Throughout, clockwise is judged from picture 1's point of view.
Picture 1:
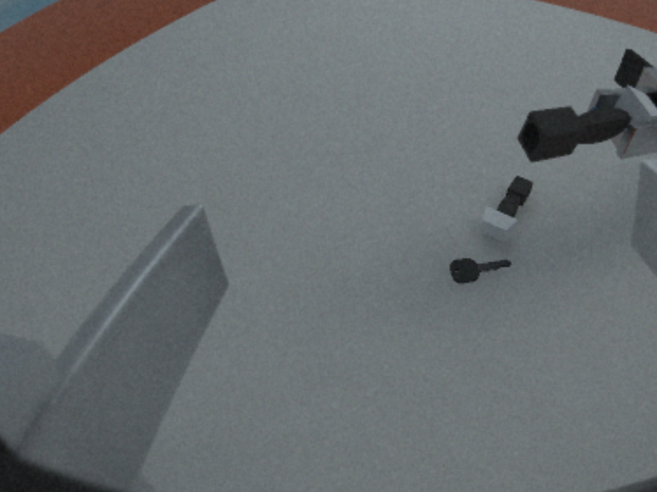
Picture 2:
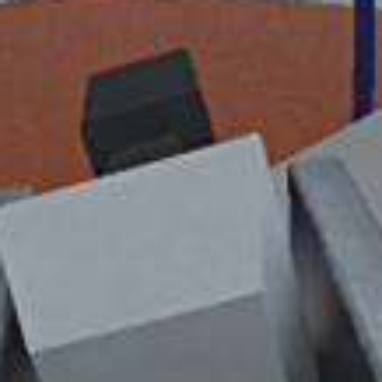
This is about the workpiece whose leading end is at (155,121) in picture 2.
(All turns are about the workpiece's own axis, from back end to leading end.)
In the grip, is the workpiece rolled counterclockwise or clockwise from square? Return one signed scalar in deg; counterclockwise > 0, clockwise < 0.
-11
